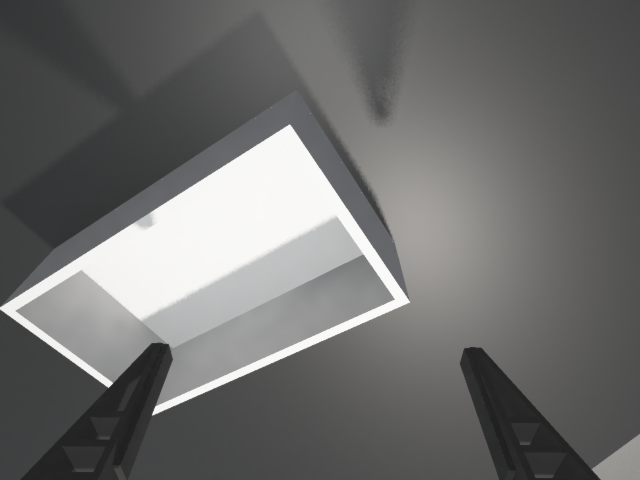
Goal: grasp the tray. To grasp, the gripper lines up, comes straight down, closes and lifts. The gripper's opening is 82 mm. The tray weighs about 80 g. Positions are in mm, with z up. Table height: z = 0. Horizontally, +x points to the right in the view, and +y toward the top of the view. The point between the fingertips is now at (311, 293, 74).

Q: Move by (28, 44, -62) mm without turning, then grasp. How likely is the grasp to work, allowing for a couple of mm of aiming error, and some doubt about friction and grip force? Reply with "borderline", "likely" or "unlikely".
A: unlikely

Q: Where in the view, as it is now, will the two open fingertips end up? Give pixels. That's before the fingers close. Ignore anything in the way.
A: (281, 126) and (516, 130)

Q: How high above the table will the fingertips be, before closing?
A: 12 mm

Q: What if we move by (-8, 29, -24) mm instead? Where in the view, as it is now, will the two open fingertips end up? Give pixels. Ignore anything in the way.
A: (148, 218) and (429, 222)

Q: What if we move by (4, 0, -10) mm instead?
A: (194, 325) and (465, 329)
